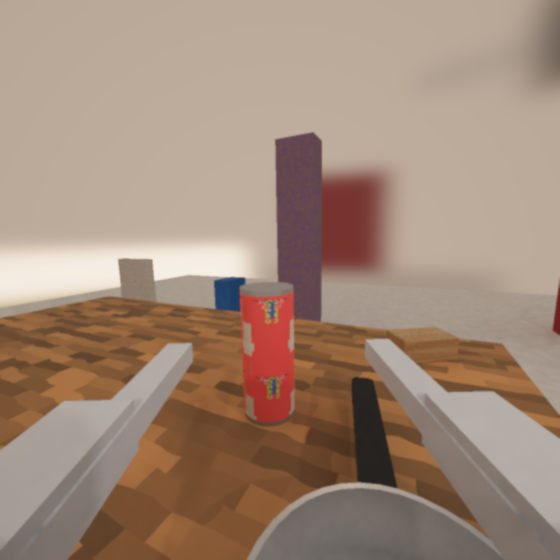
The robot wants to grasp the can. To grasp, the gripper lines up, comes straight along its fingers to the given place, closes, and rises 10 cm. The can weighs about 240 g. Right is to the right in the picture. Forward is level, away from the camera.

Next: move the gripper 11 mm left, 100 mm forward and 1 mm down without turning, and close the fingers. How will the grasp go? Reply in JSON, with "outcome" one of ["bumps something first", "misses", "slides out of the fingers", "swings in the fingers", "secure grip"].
{"outcome": "slides out of the fingers"}

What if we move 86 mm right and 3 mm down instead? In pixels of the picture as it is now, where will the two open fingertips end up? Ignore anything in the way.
(347, 353) and (518, 350)

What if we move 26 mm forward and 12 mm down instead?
(206, 352) and (352, 349)
